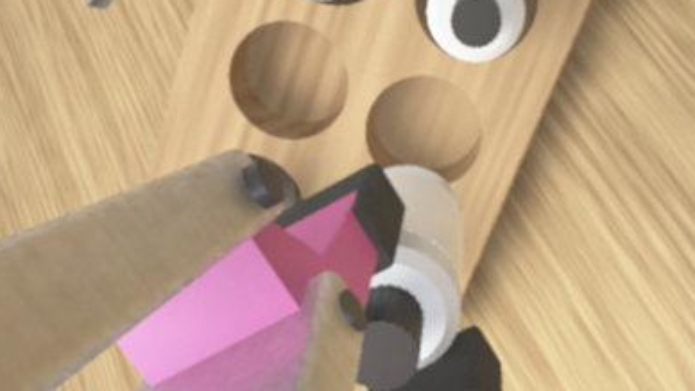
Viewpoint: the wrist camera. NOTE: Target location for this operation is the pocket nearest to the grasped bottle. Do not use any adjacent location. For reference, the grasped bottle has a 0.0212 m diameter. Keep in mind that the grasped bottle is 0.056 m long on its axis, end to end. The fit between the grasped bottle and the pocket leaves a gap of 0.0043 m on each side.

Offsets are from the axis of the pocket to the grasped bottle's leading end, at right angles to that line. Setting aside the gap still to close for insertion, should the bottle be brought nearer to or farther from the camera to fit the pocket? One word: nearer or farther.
farther
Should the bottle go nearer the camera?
No
